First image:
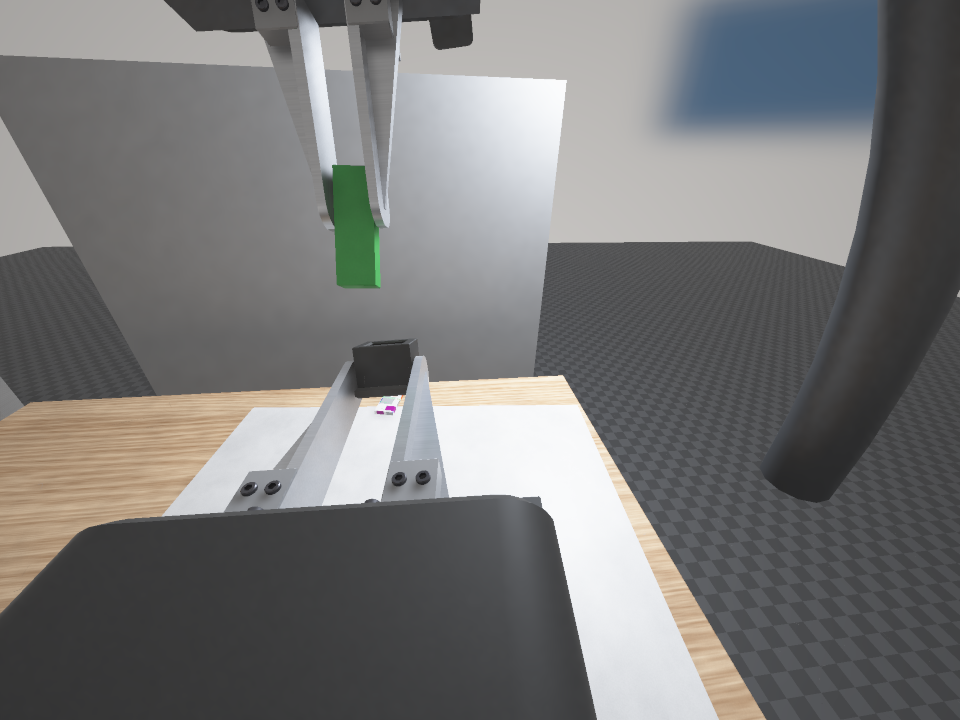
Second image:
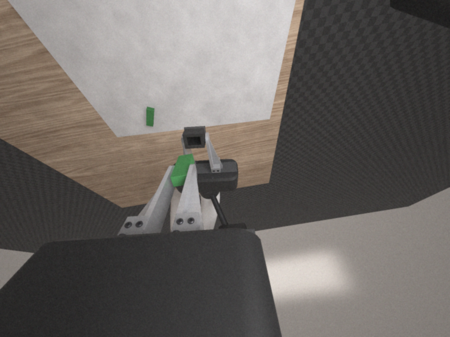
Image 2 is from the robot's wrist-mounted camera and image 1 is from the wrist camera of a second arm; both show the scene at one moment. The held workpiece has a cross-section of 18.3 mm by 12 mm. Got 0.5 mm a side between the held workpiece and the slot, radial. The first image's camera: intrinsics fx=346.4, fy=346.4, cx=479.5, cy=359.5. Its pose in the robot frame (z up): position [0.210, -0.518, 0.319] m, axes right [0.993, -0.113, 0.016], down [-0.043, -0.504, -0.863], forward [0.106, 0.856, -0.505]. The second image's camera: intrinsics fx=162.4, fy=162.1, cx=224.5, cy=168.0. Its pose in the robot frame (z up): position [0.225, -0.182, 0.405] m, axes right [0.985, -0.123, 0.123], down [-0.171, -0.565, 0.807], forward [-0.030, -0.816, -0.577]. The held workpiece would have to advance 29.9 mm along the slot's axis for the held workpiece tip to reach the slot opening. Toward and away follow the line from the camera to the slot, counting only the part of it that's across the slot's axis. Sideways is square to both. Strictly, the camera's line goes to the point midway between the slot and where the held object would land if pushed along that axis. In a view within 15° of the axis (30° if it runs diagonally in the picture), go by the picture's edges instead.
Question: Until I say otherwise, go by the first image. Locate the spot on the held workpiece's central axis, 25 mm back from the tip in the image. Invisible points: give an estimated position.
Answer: (357, 235)
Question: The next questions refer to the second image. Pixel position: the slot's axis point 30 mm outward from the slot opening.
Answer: (190, 151)
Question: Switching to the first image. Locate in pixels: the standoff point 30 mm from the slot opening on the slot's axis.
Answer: (379, 286)
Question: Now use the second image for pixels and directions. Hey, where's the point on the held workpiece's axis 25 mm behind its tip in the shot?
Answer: (184, 167)
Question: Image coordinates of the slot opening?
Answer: (193, 141)
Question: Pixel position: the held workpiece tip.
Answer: (186, 158)
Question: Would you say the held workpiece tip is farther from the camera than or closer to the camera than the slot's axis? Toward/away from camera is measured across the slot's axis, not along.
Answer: Farther
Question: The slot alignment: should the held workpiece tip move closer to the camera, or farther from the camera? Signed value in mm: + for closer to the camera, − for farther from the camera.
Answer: 12.4
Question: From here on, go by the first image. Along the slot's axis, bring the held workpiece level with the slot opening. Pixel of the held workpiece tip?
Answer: (367, 346)
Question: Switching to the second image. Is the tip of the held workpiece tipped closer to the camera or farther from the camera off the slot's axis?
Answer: Farther
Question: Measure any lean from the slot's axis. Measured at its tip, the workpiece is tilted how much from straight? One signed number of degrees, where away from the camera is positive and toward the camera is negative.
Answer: +7°
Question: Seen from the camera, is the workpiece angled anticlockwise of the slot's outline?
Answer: Yes
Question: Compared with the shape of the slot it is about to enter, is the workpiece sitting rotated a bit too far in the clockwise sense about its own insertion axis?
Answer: No
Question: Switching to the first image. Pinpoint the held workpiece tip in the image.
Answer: (359, 287)
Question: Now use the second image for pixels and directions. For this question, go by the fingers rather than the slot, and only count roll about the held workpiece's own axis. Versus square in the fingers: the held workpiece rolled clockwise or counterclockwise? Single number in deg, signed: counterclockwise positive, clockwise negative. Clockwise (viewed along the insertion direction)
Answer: 4
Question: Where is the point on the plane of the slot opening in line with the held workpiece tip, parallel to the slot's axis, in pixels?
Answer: (190, 148)
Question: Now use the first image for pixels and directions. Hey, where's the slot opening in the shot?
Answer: (386, 342)
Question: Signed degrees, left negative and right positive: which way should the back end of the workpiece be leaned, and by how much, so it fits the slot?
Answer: -5°
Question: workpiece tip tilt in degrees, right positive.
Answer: -5
